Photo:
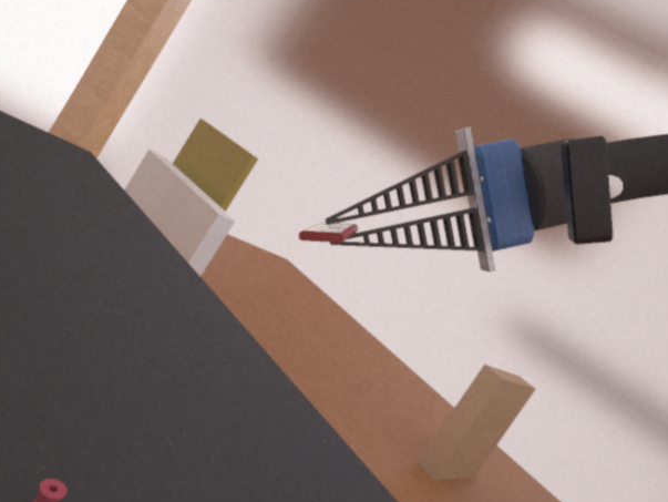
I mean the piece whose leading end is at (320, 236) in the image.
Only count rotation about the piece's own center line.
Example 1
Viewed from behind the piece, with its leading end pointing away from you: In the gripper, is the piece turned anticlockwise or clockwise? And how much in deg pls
14 degrees anticlockwise
